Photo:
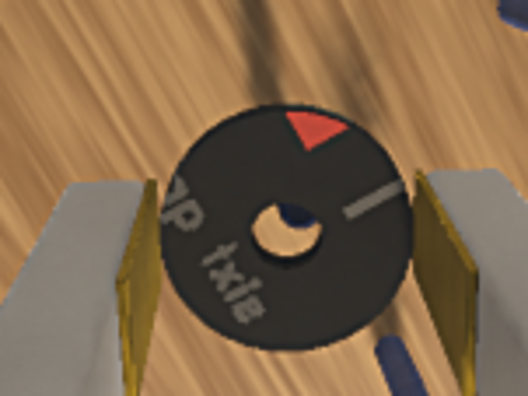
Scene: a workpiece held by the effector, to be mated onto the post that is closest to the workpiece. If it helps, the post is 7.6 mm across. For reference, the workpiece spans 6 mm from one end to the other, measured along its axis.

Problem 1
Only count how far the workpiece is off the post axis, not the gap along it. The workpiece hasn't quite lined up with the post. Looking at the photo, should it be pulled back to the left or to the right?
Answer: It should be pulled back to the right.

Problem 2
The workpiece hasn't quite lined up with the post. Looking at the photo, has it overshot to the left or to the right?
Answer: It has overshot to the left.

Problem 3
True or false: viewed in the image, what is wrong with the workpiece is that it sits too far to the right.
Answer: False

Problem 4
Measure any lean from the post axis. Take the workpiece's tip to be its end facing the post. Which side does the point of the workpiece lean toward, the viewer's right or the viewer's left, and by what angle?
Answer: The viewer's right, 5°

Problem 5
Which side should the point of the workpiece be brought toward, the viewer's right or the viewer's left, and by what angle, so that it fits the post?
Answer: The viewer's left, 5°
